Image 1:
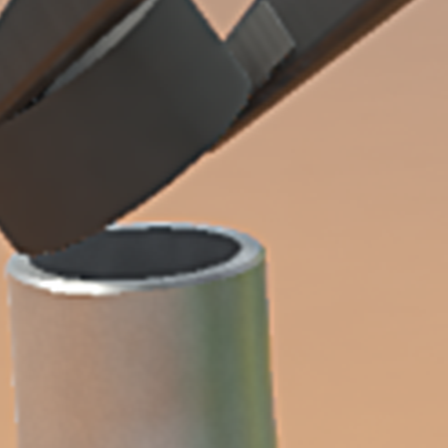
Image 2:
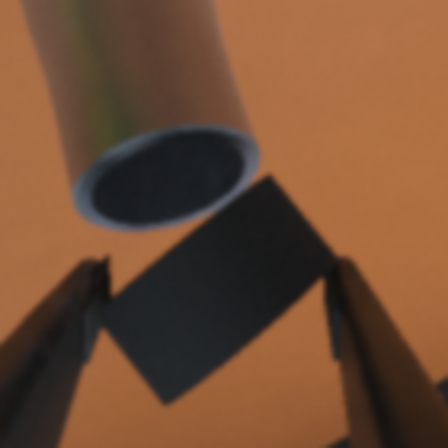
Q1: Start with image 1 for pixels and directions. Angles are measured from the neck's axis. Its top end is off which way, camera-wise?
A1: Toward the camera.
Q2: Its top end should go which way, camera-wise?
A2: Away from the camera.
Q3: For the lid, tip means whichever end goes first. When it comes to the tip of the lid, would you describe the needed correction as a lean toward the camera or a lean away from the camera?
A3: Toward
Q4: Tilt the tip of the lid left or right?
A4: Left
